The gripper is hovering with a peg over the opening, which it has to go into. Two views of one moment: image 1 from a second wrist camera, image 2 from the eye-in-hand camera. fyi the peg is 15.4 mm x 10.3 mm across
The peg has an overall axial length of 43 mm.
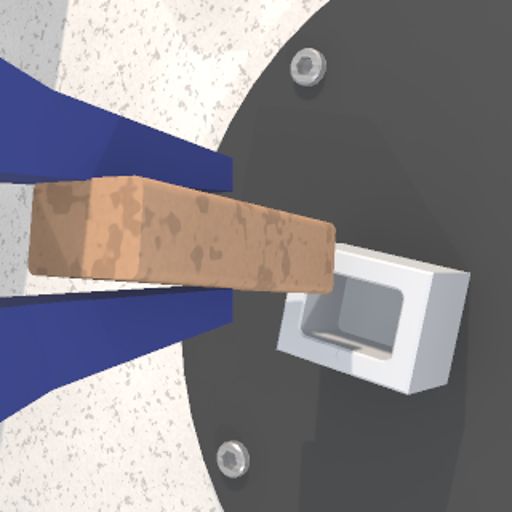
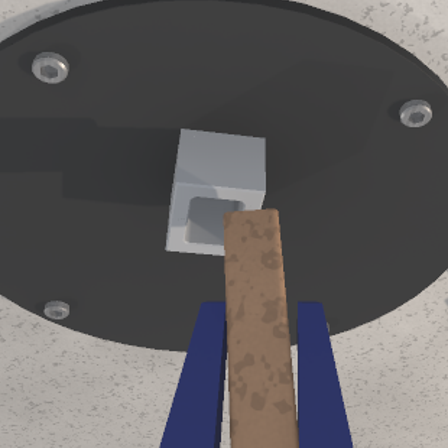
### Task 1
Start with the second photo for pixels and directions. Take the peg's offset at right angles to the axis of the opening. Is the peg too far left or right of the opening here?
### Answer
right
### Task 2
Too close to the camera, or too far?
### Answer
Too close.
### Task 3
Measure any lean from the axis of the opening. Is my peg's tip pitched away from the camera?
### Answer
No.
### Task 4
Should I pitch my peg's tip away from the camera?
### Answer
Yes.
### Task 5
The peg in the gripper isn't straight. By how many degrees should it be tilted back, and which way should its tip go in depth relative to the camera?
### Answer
3°, tip away from the camera
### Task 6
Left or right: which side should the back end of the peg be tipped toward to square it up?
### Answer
Left
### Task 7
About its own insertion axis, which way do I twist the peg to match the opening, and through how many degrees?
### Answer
Clockwise, through 11 degrees.
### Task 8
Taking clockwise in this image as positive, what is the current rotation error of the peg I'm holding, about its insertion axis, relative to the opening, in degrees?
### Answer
-11°
